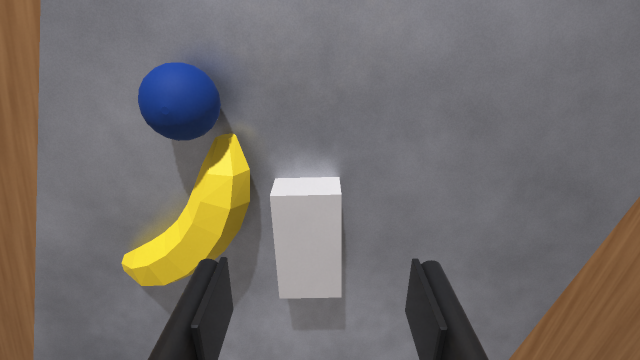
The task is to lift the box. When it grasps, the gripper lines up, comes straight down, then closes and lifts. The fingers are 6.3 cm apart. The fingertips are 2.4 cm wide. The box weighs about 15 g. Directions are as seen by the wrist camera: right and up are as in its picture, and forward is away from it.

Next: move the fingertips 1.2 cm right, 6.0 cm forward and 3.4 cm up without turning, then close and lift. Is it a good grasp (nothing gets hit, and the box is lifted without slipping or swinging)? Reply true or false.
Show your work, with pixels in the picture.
Open fingertips: [282, 185] and [401, 186]
Their height above the table: 1.7 cm
Way in: a finger hits the box at [279, 210].
Answer: false

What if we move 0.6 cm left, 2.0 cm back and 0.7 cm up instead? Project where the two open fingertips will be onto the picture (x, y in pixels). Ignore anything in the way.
[191, 280] and [404, 281]

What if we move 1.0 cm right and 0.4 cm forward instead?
[262, 280] and [433, 282]

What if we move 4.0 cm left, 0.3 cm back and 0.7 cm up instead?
[114, 267] and [296, 268]

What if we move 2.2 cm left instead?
[168, 283] and [345, 285]

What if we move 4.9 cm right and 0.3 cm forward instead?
[367, 281] and [541, 283]

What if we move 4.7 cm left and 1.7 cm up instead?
[98, 235] and [275, 237]

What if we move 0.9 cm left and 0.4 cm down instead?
[205, 294] and [382, 296]
